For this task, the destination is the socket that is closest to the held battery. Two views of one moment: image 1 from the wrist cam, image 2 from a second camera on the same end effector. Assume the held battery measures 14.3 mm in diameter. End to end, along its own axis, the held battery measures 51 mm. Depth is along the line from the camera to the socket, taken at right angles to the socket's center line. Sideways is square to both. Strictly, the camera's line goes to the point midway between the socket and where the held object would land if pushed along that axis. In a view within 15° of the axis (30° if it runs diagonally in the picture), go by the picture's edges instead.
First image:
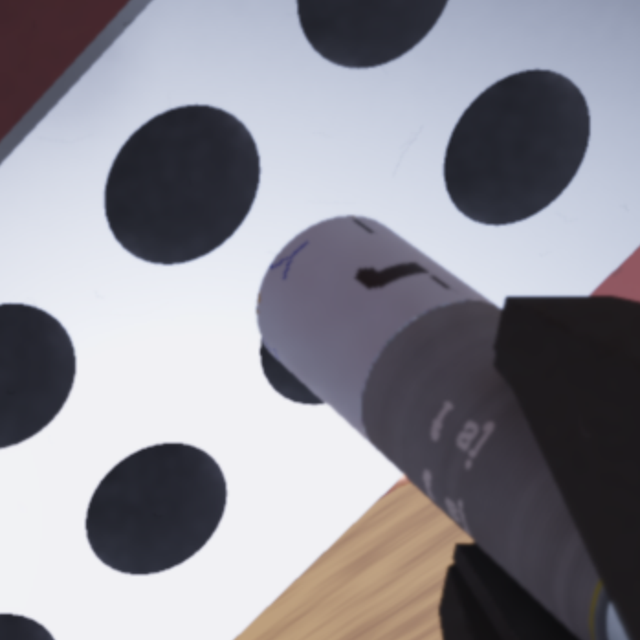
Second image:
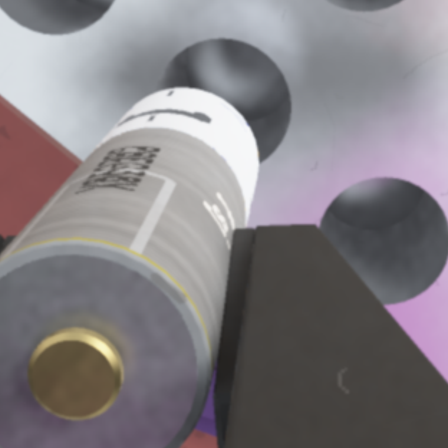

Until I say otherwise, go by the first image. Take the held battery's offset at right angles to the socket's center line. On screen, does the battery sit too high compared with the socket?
Yes
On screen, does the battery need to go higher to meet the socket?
No
